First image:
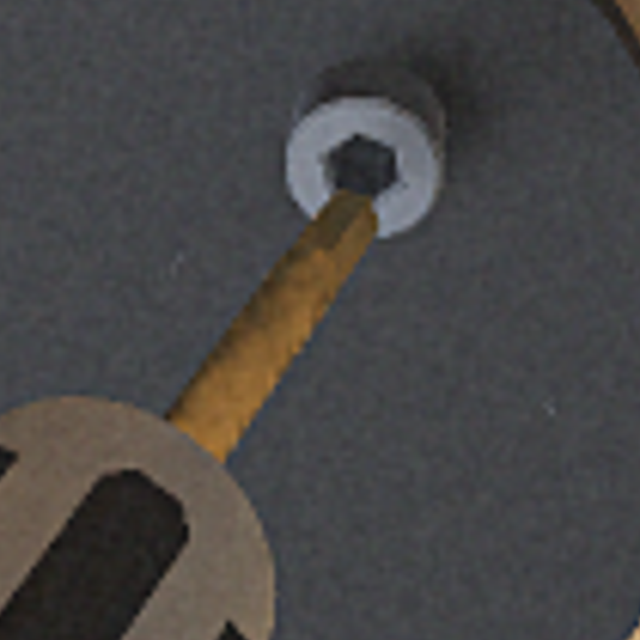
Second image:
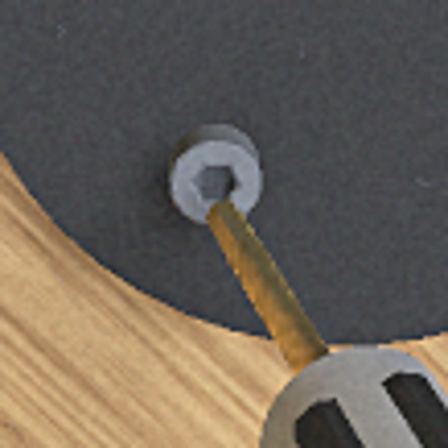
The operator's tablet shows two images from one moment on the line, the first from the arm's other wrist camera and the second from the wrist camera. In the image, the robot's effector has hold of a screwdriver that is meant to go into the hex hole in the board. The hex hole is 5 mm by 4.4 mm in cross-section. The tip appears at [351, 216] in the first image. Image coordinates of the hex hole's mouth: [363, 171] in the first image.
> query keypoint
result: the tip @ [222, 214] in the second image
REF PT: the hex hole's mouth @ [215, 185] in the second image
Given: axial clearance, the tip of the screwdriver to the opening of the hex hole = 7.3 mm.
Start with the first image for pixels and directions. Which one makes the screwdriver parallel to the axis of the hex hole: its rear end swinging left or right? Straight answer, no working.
Right
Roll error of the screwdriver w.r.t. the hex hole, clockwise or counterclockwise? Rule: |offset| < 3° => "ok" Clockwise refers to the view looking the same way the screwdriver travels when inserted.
Counterclockwise
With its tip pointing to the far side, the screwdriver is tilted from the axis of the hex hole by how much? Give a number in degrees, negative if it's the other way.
+5
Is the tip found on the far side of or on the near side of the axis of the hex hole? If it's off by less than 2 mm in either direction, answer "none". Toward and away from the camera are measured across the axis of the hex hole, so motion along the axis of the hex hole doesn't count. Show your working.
The first image: tip at [351, 216], hex hole at [363, 171]
The second image: tip at [222, 214], hex hole at [215, 185]
Let g be the gap along the axis, d the offset away from the first image's camera, and s the offset to the right in the first image
s ≈ -0.4 mm
In the first image it looks 3.0 mm out along the axis: 0.47 g + 0.88 d = 3.0
In the second image it looks 3.3 mm out along the axis: 0.38 g - 0.92 d + 0.05 s = 3.3
Solving: g = 7.4 mm, d = -0.5 mm
Answer: none
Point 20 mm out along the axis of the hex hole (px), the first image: [342, 327]
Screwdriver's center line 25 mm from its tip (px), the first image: [237, 377]
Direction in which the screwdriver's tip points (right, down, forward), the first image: [0.34, -0.18, 0.92]
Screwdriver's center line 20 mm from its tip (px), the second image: [271, 295]
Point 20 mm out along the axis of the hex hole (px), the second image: [222, 256]
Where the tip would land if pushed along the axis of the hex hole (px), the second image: [220, 189]
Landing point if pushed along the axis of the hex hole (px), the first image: [358, 162]
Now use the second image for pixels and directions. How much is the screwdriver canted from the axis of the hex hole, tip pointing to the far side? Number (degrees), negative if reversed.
-4
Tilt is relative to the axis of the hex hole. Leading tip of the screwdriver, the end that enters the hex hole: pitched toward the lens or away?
Toward the lens
